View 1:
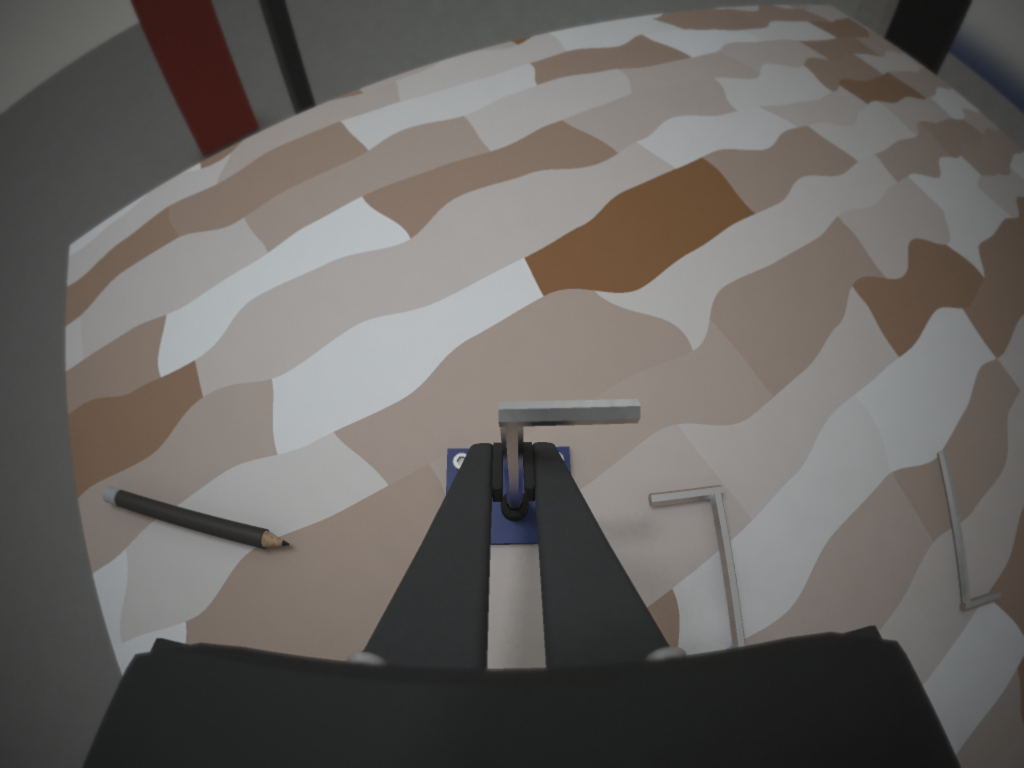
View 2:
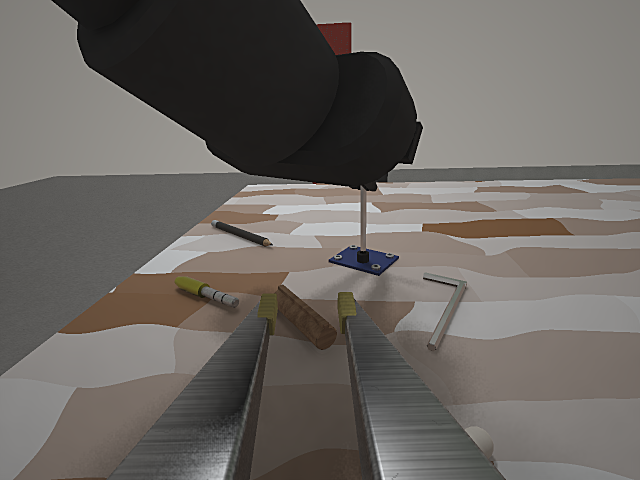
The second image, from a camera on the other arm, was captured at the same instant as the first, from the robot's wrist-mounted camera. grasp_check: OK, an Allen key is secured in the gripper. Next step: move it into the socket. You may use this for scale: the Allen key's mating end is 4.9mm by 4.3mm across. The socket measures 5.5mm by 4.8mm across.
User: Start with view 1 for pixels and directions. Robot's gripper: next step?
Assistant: It's lined up and straight, so guide it straight in.
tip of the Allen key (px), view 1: (514, 502)
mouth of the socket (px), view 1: (514, 503)
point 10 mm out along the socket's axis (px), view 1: (514, 496)
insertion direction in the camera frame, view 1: [0.01, 0.46, 0.89]
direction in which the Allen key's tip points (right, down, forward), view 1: [0.01, 0.46, 0.89]
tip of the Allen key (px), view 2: (363, 250)
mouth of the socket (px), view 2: (362, 252)
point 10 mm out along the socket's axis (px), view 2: (363, 240)
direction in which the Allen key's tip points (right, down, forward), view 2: [0.04, 0.93, 0.37]
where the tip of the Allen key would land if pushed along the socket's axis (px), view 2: (363, 252)
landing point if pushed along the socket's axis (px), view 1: (514, 503)
